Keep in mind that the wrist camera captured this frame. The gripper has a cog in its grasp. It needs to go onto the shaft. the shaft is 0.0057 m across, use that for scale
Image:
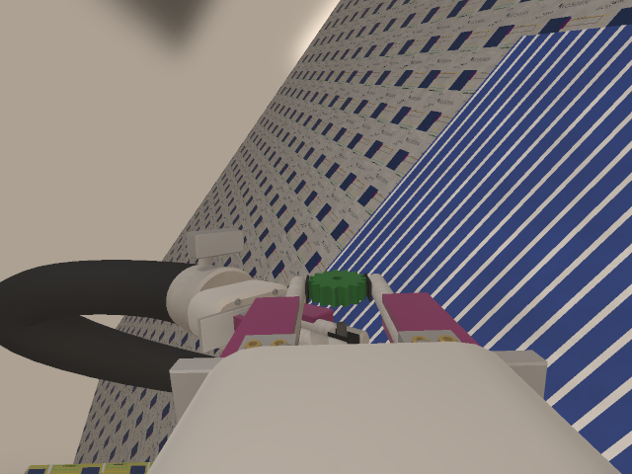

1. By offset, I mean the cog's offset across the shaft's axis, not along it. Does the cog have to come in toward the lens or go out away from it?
in
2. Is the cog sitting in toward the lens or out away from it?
out
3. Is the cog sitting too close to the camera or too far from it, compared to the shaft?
Too far
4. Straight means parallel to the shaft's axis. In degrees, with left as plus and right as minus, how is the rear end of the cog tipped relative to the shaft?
-2°
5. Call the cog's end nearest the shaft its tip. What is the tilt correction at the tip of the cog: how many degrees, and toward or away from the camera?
8° toward the camera
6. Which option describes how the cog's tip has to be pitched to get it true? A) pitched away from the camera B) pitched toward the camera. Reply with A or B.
B
